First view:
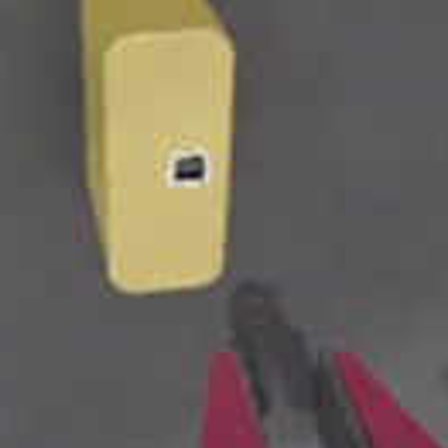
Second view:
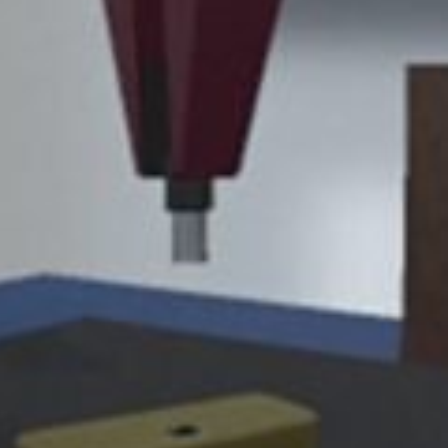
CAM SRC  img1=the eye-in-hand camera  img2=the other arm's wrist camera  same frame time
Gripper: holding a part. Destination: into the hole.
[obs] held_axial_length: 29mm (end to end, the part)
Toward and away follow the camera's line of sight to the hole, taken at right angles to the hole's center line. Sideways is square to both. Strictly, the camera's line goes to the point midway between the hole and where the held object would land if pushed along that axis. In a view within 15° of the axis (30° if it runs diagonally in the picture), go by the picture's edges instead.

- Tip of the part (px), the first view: [252, 295]
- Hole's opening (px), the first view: [189, 168]
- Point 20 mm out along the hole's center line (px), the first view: [213, 226]
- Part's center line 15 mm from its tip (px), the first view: [269, 357]
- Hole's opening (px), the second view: [183, 431]
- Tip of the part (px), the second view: [190, 263]
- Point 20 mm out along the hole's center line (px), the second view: [182, 350]
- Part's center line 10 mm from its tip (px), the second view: [189, 220]
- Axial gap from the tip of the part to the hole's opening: 41.0 mm
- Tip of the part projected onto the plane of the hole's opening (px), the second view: [192, 432]
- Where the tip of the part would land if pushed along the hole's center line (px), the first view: [196, 163]
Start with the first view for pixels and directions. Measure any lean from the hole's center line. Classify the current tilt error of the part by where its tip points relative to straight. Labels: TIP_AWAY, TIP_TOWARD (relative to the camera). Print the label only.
TIP_AWAY
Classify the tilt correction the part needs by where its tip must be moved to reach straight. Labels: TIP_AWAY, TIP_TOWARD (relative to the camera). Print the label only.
TIP_TOWARD
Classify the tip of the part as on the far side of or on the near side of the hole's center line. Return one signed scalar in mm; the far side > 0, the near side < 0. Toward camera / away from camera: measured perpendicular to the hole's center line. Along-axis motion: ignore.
-0.6
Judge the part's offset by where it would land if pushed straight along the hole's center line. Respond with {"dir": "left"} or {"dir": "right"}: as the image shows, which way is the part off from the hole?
{"dir": "right"}
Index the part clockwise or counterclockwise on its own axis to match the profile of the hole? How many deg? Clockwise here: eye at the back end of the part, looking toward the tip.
Unclear from this view: probably between 2° clockwise and 28° counterclockwise. I'd look again from closer, or from another side.
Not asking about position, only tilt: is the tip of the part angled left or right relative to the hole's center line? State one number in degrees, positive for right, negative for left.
5
